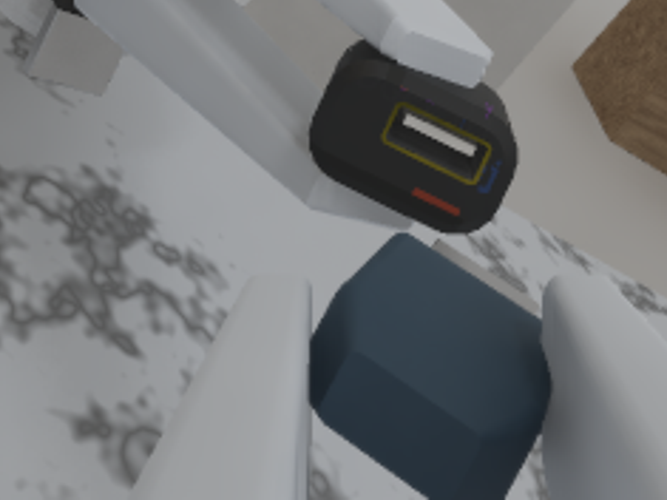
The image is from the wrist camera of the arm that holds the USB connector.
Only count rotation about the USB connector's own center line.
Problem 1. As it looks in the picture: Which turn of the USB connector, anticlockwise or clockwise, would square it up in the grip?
anticlockwise
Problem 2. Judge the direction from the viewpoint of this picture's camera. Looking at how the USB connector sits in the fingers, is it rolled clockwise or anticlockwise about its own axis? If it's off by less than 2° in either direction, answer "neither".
clockwise
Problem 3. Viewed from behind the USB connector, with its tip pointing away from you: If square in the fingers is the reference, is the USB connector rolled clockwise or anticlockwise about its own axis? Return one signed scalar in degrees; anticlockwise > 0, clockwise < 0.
-29
